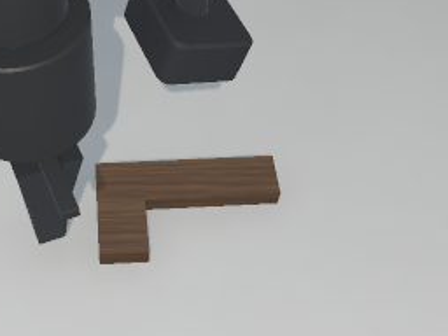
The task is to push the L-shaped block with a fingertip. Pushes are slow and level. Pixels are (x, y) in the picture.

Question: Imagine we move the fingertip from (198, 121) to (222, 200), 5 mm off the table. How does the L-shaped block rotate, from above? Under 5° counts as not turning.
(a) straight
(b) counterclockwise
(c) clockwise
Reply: c
